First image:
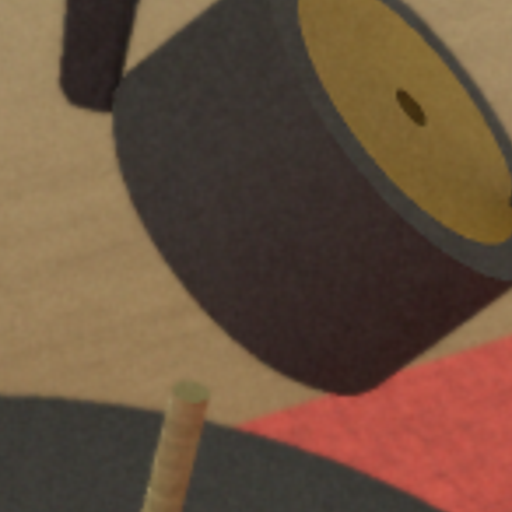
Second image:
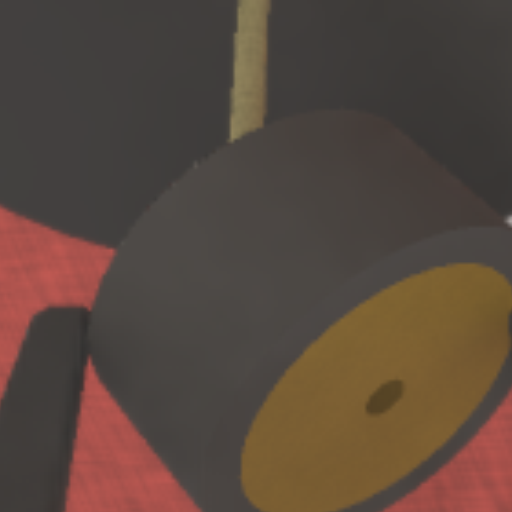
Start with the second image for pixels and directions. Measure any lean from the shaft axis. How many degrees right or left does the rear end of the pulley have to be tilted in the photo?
35° left.
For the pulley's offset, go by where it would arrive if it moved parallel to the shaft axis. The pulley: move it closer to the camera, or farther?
Farther
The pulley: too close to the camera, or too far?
Too close
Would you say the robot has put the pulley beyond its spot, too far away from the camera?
No
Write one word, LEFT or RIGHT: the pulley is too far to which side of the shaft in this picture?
RIGHT
